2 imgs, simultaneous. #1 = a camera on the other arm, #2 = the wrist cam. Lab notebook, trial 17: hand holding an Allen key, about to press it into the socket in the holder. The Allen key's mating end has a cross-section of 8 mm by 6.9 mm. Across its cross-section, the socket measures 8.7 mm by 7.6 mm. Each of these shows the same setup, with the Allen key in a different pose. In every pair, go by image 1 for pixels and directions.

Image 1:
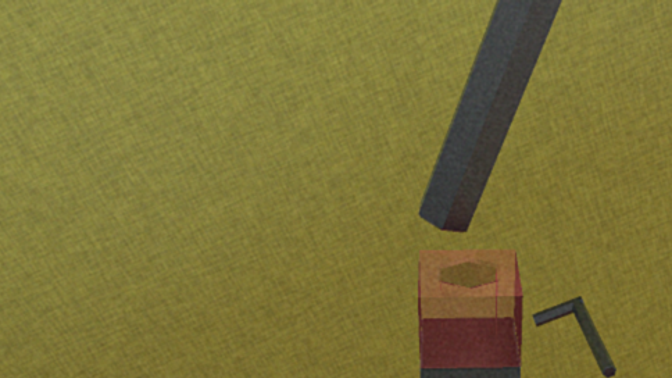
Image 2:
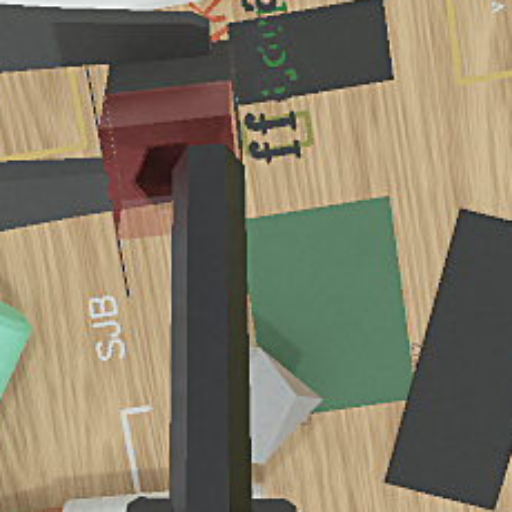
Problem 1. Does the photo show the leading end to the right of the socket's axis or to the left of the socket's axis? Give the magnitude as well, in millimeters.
left, 3.6 mm

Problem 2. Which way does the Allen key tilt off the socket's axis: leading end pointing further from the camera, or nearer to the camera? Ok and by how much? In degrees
further, 2°

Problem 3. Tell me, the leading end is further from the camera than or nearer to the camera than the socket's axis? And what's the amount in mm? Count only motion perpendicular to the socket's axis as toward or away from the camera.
further, 4.6 mm
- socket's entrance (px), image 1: [468, 272]
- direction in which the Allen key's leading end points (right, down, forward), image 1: [-0.36, 0.78, 0.51]

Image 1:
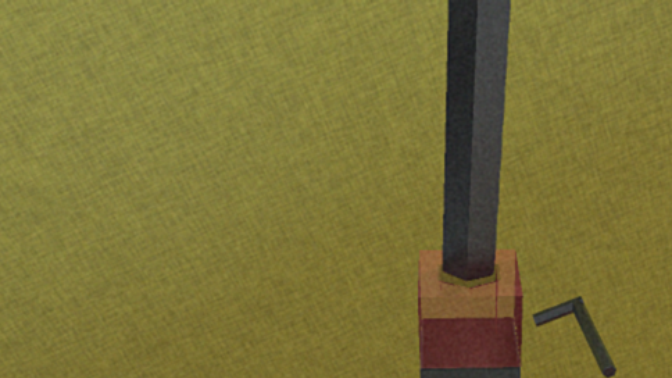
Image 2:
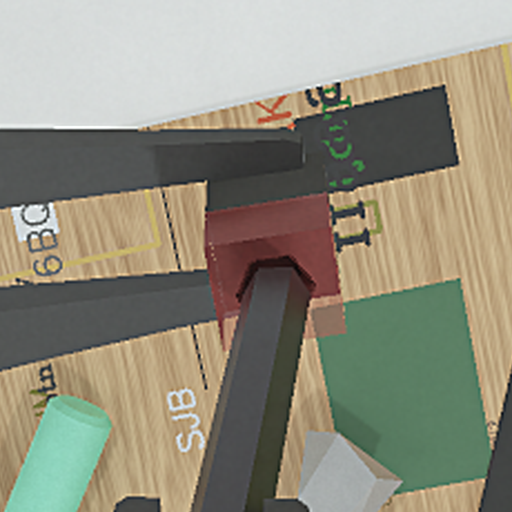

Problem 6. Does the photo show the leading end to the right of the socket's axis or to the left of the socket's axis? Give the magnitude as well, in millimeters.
0.0 mm

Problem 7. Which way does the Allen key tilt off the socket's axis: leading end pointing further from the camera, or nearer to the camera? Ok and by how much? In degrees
further, 7°

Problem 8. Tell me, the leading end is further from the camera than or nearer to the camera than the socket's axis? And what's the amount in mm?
further, 0.2 mm
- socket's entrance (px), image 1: [468, 272]
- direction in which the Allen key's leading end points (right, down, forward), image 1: [-0.04, 0.78, 0.63]

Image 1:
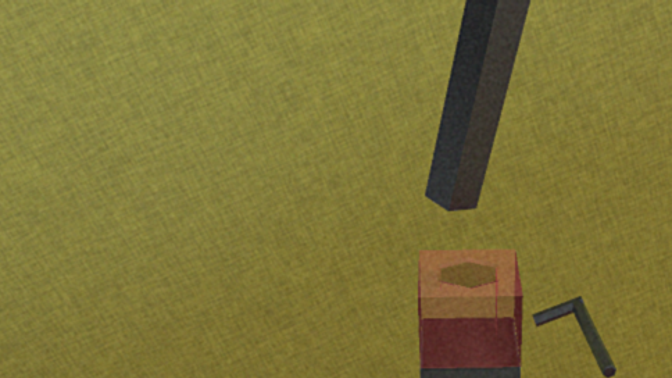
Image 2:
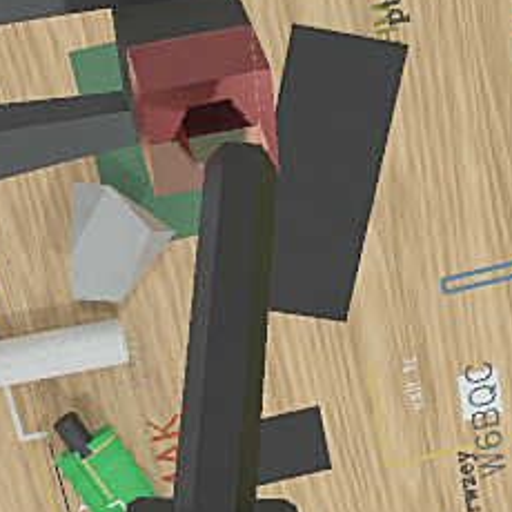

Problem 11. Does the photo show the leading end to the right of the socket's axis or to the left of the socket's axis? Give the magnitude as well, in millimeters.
left, 2.2 mm

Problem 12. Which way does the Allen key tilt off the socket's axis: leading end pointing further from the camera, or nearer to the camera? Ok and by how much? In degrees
further, 16°

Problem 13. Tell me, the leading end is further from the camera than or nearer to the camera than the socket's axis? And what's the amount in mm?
further, 1.4 mm
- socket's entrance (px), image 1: [468, 272]
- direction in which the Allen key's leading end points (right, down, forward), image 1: [-0.20, 0.66, 0.73]
